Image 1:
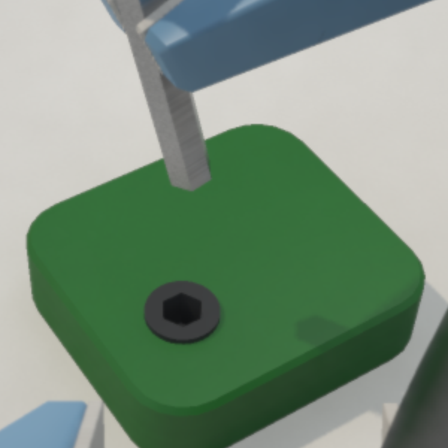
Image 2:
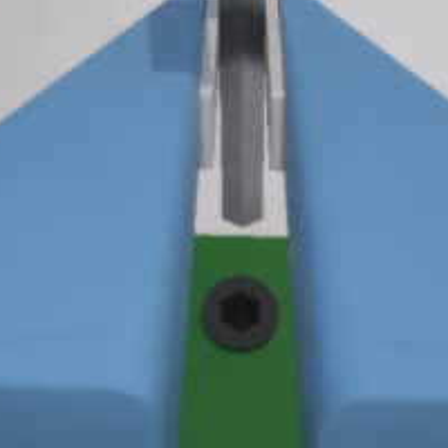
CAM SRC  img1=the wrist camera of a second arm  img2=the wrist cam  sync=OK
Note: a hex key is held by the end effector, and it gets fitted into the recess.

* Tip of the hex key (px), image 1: [191, 174]
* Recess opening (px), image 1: [182, 309]
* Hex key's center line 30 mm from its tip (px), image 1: [150, 26]
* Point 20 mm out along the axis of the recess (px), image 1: [184, 224]
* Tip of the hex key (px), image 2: [242, 212]
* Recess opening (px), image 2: [240, 310]
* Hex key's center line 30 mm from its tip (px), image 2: [241, 35]
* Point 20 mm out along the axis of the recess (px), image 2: [240, 243]
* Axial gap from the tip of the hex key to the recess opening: 30 mm
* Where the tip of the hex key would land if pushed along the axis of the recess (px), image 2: [241, 317]
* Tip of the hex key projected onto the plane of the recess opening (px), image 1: [186, 306]

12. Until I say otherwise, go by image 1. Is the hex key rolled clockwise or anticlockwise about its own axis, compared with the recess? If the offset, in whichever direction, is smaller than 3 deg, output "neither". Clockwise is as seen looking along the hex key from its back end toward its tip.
neither

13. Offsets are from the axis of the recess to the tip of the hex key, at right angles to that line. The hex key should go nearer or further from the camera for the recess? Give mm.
Nearer, 1 mm.

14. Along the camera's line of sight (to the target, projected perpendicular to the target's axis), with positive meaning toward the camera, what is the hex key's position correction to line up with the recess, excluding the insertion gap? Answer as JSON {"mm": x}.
{"mm": 1}

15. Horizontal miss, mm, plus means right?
1 mm

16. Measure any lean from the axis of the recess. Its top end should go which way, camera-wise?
Away from the camera.

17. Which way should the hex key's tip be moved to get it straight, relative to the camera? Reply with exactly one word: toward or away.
toward
